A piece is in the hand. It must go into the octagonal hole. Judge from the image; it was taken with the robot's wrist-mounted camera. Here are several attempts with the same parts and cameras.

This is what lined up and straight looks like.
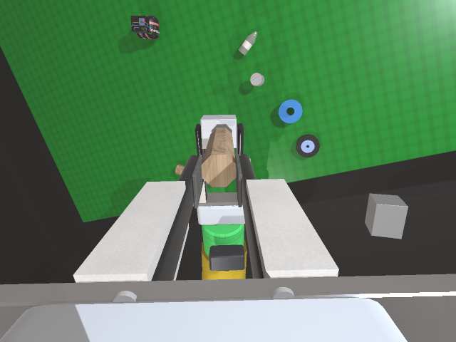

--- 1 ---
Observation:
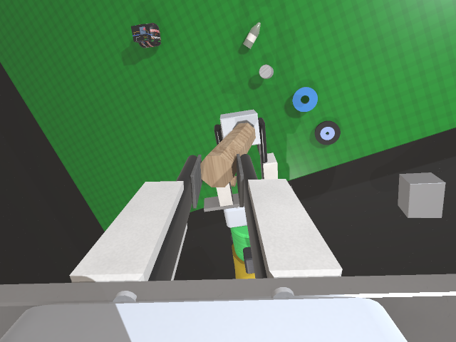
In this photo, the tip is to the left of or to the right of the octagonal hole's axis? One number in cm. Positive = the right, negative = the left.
0.00

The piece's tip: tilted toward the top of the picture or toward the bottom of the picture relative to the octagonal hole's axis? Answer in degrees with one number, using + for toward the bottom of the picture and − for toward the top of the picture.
-3

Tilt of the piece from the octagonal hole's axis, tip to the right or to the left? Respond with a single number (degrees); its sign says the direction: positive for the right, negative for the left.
15

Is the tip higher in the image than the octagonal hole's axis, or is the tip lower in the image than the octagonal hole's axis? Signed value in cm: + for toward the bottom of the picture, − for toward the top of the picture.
0.00
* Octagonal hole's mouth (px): (243,131)

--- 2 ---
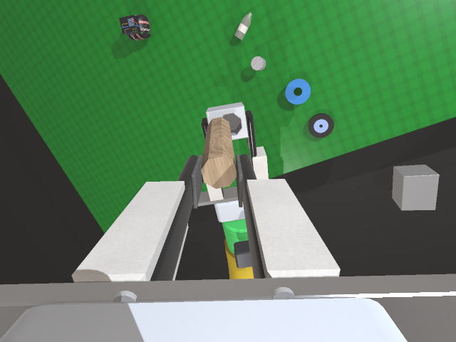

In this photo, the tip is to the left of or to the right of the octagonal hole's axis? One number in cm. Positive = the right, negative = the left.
-1.17

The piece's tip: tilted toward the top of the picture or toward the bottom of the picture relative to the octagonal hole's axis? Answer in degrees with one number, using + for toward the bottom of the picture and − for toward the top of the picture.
-6

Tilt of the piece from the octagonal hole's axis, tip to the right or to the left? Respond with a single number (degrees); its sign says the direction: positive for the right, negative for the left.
-1

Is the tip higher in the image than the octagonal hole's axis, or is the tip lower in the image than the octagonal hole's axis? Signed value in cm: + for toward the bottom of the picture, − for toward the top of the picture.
0.20
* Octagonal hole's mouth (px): (230,125)

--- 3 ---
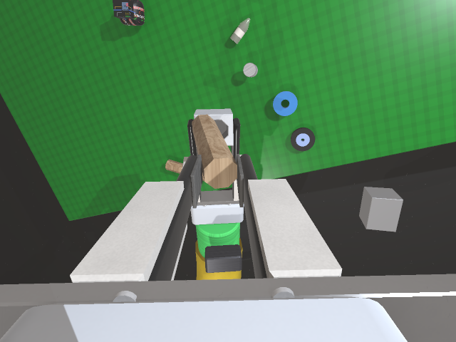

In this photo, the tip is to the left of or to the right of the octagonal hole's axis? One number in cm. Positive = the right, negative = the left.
-1.35

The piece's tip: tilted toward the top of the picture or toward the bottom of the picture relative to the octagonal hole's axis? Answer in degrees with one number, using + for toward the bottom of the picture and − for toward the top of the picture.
-7

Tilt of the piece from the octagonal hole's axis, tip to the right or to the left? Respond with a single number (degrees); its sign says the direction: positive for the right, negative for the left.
-9

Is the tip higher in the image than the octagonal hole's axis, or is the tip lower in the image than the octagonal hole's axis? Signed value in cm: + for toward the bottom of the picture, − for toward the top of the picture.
-0.67
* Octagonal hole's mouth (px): (217,131)

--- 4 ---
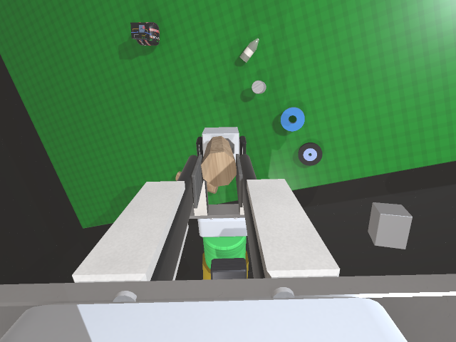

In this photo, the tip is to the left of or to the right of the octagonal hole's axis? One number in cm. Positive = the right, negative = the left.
-0.54

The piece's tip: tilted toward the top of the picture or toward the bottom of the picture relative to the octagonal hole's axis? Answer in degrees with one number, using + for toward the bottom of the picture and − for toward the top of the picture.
6

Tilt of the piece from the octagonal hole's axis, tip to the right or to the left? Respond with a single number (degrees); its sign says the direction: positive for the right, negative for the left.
-2

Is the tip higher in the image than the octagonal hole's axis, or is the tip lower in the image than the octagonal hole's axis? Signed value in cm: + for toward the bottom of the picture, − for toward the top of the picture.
-0.45
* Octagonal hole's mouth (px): (223,149)
